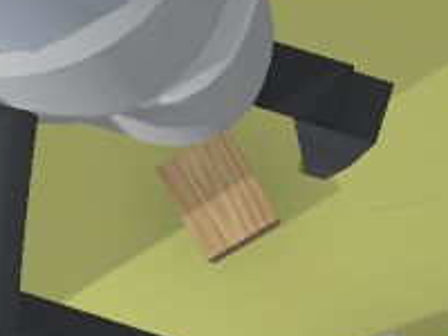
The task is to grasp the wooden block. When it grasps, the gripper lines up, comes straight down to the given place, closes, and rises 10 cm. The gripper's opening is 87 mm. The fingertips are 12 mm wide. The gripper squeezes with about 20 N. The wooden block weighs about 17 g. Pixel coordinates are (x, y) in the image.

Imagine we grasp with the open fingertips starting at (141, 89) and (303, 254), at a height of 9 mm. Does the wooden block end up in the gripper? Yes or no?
Yes
